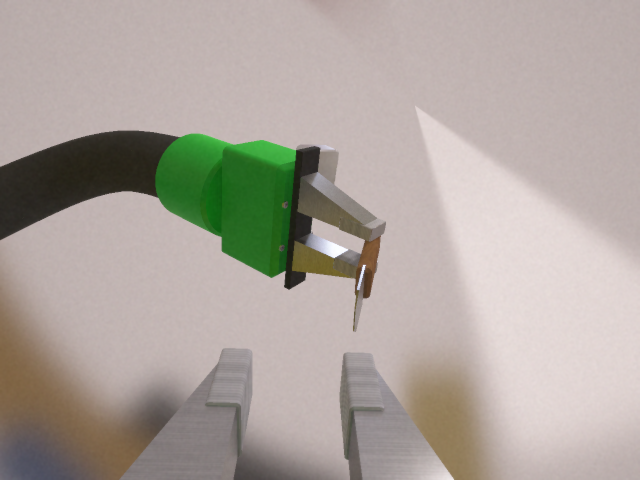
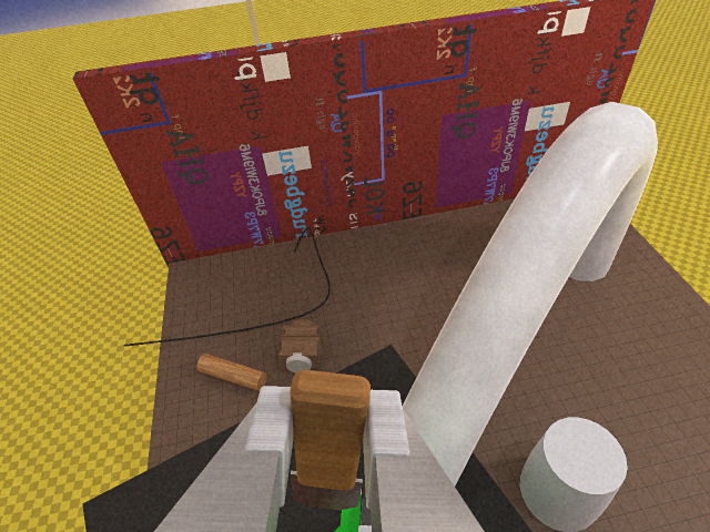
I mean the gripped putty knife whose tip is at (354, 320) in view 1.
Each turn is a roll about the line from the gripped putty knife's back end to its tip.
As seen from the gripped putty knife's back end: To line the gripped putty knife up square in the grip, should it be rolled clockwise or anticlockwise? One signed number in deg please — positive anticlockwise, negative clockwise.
5.2

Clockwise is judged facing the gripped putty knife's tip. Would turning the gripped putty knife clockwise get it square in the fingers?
yes

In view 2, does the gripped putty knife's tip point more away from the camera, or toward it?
away

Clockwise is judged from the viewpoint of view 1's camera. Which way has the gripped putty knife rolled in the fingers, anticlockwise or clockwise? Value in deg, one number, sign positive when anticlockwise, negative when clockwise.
5.2
